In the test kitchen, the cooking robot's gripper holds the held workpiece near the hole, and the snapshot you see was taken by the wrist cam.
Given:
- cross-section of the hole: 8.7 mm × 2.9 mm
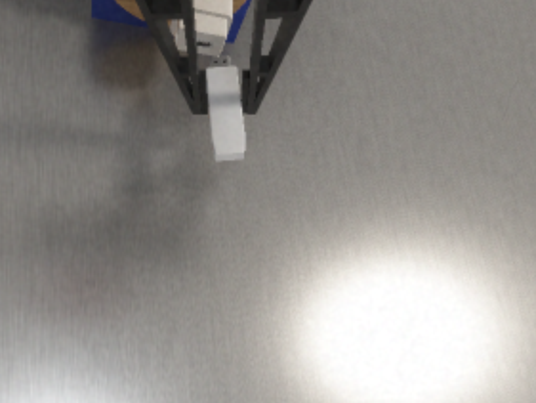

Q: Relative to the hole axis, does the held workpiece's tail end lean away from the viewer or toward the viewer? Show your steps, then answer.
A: Leading end at (219, 57)
30 mm back along its center line: (225, 118)
If it were straight, that would be at (217, 125)
The difference has a component of 5.7 px toward the viewer
At about 1.37 px/mm, that's 5.7 / 1.37 = 4.2 mm
Its tail end leans asin(4.2 / 30) = 8° that way, so its leading end points away from the viewer
=> Toward
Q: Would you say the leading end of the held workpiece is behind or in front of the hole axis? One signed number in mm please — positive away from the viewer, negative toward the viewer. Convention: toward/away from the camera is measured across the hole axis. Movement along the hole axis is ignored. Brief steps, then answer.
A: Leading end at (219, 57), hole at (199, 43)
Gap along the axis ≈ 2.1 mm
Pushed straight in, it lands at (219, 53)
Its miss has a component of 9.1 px away from the viewer
Scale that way ≈ 1.67 px/mm
Offset = 9.1 / 1.67 = 5.4 mm
=> 5.4
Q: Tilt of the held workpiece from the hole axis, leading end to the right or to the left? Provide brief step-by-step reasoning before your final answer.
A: Leading end at (219, 57)
30 mm back along its center line: (225, 118)
If it were straight, that would be at (217, 125)
The difference has a component of 8.0 px to the right
At about 2.65 px/mm, that's 8.0 / 2.65 = 3.0 mm
Its tail end leans asin(3.0 / 30) = 6° that way, so its leading end points to the left
=> Left
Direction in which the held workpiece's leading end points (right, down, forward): [-0.07, -0.91, 0.41]
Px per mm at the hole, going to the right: 2.6
